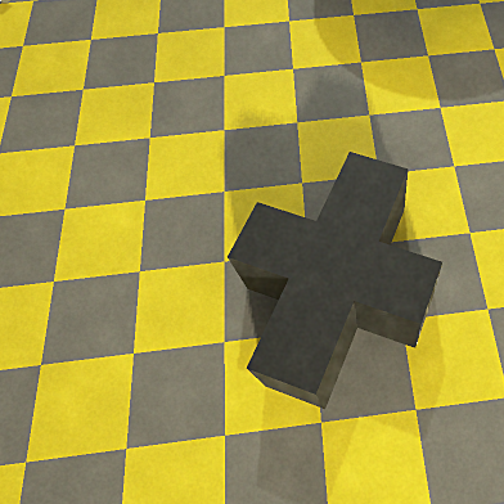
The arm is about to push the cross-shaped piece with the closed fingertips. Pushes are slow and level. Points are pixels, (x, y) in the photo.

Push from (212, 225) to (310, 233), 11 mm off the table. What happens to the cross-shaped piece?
It slides, and turns clockwise by about 10° (seen from above).
